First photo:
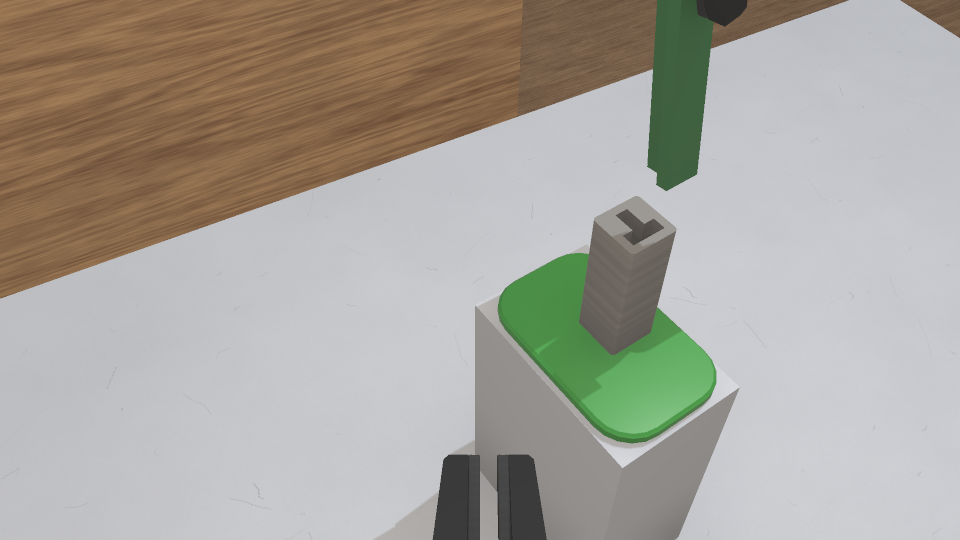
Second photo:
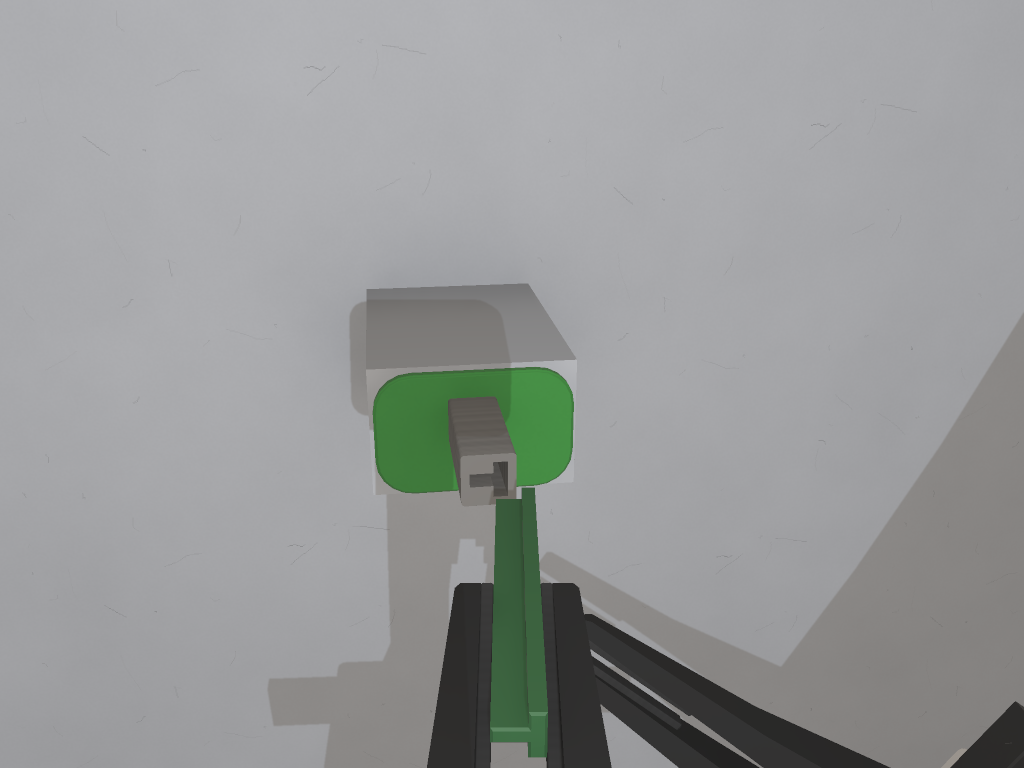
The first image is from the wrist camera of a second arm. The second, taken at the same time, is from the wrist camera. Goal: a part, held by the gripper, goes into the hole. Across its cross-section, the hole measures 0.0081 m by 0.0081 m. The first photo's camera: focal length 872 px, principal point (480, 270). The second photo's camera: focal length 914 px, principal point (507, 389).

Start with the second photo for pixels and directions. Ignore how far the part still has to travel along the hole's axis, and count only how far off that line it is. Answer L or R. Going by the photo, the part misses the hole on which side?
R
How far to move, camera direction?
1 mm away from the camera.
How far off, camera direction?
1 mm too close to the camera.
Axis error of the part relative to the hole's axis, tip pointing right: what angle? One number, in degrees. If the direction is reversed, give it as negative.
8
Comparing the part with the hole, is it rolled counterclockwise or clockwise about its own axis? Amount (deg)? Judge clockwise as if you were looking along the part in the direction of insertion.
0 degrees
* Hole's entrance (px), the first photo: (635, 224)
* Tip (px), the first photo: (666, 174)
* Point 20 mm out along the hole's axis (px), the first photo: (650, 145)
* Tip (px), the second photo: (515, 503)
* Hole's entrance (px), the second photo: (488, 479)
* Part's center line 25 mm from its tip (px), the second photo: (516, 574)
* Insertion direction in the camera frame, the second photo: [-0.14, -0.36, 0.92]
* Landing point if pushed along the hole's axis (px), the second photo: (505, 471)
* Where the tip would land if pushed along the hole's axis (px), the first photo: (654, 230)
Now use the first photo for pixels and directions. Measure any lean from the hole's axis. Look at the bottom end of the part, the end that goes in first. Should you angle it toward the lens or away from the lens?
away
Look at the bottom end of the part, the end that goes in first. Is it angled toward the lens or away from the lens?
toward
